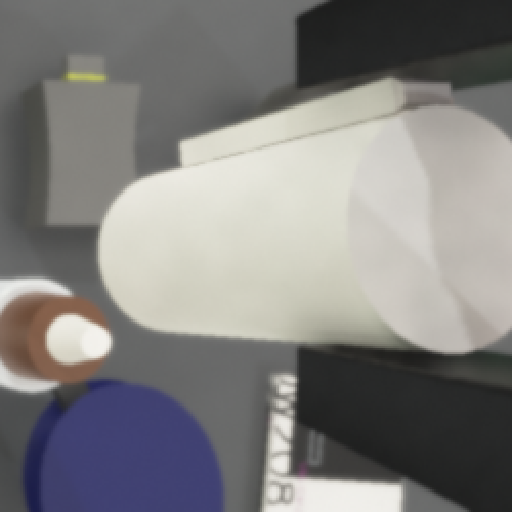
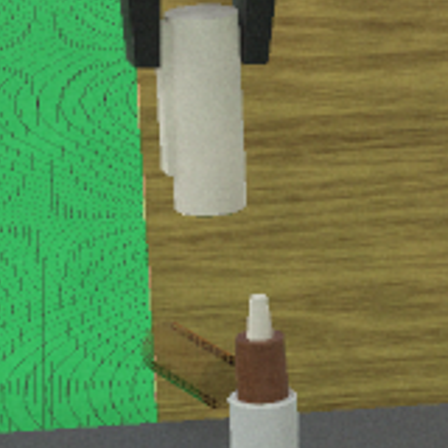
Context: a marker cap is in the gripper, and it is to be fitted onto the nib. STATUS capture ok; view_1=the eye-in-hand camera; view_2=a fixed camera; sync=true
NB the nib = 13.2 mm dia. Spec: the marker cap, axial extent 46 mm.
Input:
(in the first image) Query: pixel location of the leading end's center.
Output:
(171, 252)

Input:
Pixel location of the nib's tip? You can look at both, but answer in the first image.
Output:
(95, 342)

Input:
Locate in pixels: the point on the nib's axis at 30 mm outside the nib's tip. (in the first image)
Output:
(200, 354)

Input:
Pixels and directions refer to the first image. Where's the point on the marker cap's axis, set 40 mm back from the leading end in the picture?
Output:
(398, 232)

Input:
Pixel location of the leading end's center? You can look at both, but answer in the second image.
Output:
(210, 206)

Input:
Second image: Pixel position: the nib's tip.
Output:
(258, 296)

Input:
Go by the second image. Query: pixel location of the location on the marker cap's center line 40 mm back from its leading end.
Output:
(202, 37)

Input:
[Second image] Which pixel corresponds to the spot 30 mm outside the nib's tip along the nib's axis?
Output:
(253, 174)

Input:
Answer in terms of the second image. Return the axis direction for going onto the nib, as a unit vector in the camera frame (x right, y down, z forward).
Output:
[0.05, 0.90, 0.43]

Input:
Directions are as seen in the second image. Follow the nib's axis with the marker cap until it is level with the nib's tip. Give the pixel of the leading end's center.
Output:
(215, 301)

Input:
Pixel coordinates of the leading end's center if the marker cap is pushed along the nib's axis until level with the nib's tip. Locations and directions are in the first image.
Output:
(95, 258)

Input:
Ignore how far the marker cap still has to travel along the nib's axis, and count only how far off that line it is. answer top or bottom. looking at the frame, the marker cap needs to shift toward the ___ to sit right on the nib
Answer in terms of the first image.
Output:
bottom

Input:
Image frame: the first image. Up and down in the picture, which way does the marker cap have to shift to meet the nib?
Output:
Down

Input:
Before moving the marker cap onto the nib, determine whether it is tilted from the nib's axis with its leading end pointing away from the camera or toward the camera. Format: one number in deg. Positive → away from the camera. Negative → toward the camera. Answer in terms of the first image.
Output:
0

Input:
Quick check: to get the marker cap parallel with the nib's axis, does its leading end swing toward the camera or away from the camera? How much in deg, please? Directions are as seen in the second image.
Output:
0 degrees
